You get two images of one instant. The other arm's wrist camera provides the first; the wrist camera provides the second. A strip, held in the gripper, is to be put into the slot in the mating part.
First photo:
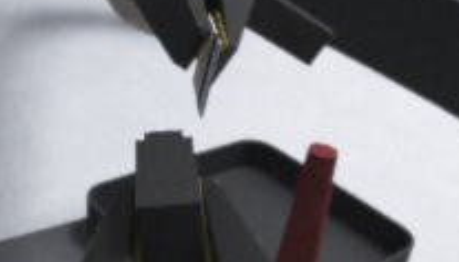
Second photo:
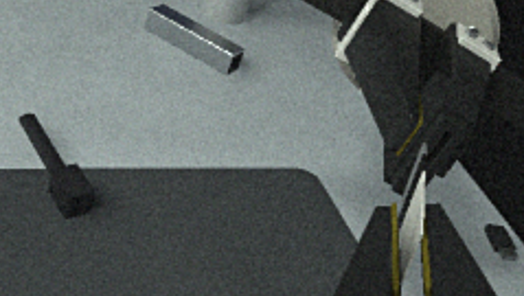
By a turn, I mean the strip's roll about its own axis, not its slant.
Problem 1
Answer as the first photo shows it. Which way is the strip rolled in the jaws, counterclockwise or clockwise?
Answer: counterclockwise

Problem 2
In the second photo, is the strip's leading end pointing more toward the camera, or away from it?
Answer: away

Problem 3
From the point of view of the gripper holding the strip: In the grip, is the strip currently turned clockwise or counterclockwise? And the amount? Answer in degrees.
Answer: clockwise, 19°

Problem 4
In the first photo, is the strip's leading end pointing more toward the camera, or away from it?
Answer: toward

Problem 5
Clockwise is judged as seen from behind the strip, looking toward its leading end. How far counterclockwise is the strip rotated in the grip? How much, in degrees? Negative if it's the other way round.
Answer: -19
